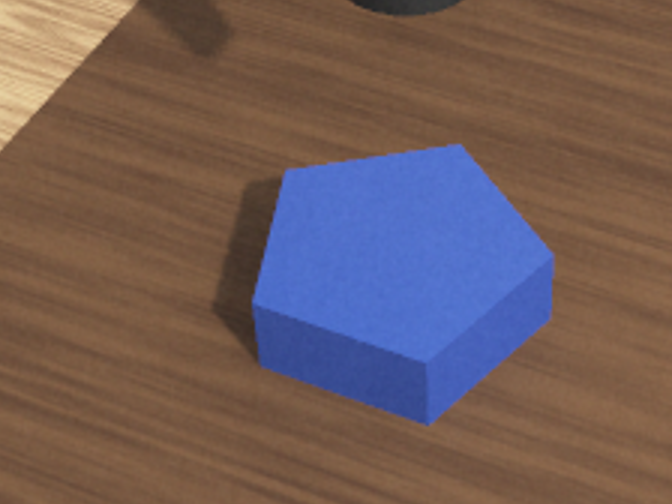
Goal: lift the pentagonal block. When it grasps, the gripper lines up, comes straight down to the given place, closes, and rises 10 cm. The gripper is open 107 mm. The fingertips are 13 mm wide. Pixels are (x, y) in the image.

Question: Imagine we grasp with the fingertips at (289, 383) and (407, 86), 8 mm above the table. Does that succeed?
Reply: Yes
